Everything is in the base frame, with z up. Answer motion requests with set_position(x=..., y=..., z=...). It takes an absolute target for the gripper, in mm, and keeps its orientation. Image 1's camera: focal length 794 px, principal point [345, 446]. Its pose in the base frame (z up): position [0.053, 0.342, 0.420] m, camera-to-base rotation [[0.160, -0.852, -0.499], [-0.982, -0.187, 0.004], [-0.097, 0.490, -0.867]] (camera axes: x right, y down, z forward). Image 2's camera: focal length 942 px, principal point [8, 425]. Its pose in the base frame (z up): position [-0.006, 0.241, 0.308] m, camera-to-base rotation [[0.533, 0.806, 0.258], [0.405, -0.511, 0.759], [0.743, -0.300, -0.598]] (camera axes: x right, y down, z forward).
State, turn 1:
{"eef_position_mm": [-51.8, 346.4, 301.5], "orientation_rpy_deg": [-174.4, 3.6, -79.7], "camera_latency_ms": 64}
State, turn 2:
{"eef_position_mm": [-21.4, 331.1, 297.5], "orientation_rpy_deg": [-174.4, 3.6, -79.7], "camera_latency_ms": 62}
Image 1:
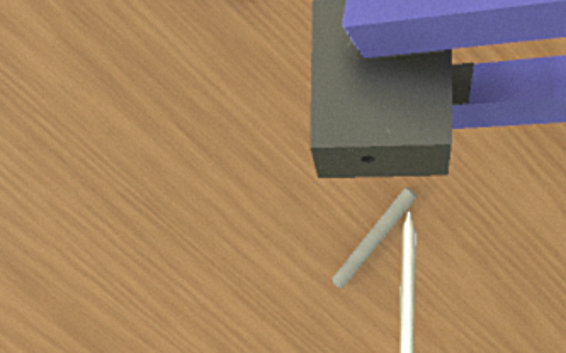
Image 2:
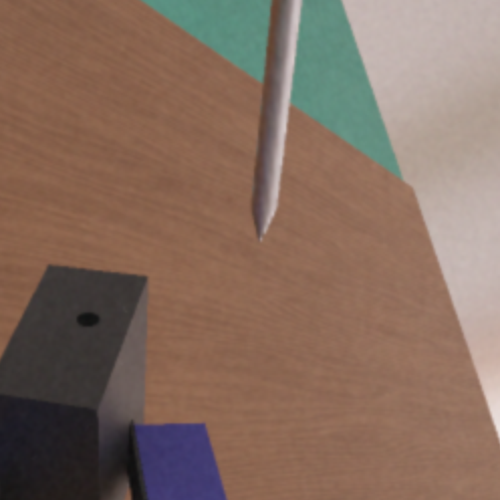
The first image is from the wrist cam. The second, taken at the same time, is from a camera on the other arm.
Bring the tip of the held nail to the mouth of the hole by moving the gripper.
set_position(x=-18.8, y=341.3, z=268.0)
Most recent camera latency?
62 ms
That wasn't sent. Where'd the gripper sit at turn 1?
[-51.8, 346.4, 301.5]
